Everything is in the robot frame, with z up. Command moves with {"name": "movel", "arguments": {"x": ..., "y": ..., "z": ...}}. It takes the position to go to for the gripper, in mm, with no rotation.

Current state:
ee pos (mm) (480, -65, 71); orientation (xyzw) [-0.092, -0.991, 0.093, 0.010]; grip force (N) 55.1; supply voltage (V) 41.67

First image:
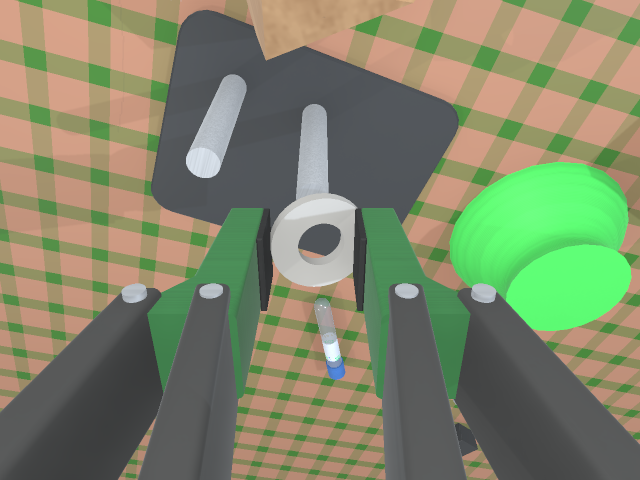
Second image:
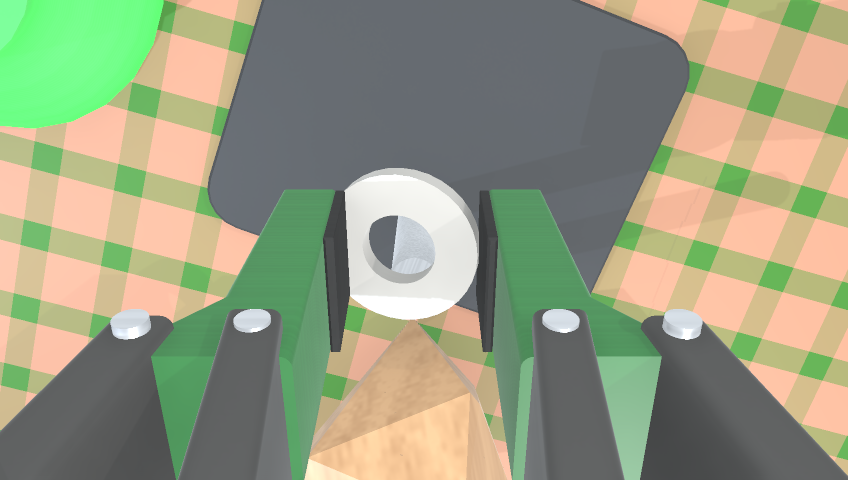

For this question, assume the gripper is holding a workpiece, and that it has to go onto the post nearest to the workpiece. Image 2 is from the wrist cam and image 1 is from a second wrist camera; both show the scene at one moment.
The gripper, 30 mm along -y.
{"name": "movel", "arguments": {"x": 480, "y": -95, "z": 71}}
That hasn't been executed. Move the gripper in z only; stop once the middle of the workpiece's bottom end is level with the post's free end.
{"name": "movel", "arguments": {"x": 480, "y": -65, "z": 65}}
